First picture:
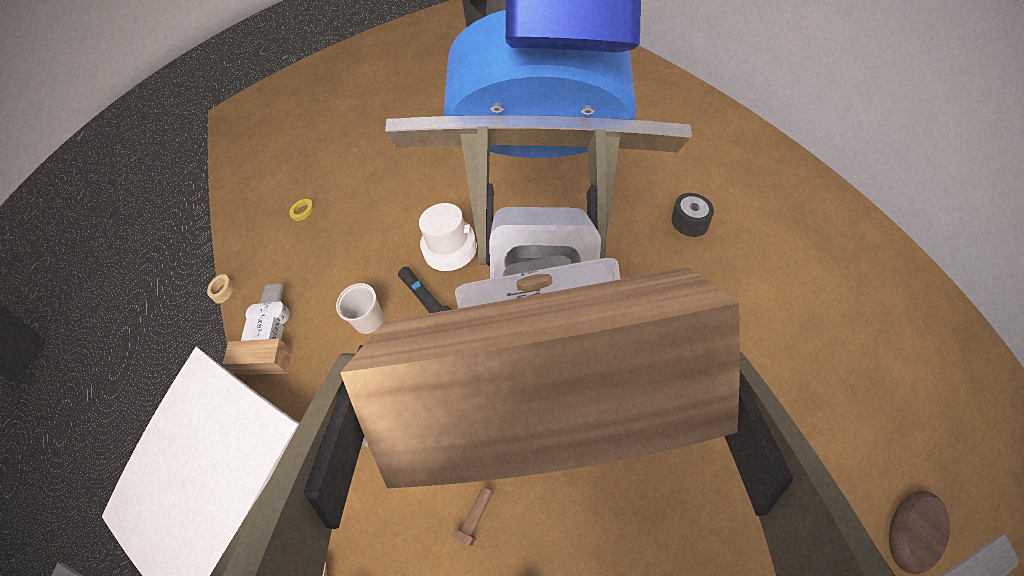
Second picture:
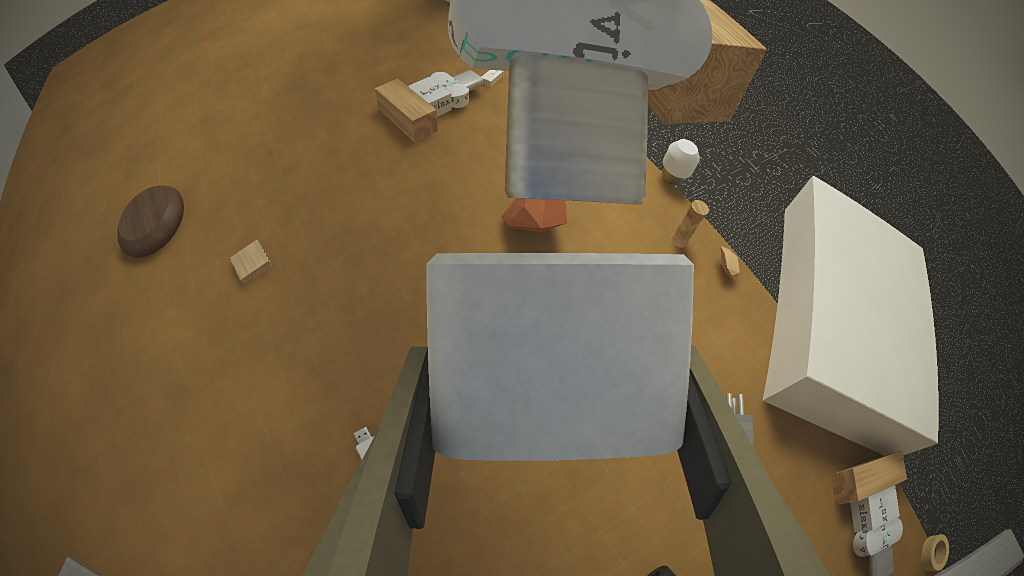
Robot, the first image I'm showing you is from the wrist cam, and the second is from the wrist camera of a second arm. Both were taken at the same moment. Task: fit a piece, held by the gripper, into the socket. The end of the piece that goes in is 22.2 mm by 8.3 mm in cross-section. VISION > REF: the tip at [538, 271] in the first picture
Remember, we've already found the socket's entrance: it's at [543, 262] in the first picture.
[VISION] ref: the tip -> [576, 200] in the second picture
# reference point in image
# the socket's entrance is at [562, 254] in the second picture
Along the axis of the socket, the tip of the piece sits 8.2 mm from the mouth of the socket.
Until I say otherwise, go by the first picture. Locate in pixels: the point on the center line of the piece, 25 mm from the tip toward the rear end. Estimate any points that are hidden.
[539, 294]

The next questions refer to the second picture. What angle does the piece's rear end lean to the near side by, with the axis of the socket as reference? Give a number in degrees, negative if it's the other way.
+7

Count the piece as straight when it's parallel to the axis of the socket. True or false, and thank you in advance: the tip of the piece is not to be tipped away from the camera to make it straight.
True

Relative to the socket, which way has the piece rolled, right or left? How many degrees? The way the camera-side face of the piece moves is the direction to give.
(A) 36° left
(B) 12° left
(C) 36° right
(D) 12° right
D

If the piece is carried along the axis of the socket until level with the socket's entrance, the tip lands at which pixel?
[577, 254]

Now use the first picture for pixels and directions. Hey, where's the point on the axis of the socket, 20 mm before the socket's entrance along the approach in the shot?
[547, 286]

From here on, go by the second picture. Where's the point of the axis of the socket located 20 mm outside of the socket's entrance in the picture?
[561, 125]

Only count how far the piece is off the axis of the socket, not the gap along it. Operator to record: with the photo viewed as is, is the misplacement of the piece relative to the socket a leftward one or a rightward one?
Rightward

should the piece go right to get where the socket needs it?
no

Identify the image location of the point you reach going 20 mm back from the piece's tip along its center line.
[580, 73]

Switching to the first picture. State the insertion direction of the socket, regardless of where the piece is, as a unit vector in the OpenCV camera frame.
[-0.01, -0.39, 0.92]

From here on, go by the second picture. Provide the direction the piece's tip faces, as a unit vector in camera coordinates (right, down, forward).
[-0.03, 0.98, 0.19]

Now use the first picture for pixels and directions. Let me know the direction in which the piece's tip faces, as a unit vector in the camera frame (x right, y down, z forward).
[0.02, -0.27, 0.96]

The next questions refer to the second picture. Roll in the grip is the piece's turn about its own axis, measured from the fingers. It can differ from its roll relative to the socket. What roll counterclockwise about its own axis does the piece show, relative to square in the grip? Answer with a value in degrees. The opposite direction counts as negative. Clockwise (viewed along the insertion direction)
+11

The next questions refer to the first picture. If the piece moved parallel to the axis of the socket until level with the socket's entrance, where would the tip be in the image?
[536, 262]

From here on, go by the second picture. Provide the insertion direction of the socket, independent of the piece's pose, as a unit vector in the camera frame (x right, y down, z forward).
[0.00, 1.00, 0.06]

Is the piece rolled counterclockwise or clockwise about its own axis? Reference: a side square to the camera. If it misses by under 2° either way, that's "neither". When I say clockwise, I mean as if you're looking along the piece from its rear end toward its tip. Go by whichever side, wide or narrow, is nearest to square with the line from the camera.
counterclockwise

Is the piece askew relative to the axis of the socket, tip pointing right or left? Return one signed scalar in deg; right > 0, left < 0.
-3

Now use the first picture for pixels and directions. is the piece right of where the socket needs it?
no

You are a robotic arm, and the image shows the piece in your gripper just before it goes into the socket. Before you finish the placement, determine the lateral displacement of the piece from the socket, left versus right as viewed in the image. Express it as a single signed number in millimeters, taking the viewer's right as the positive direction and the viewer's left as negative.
-2 mm
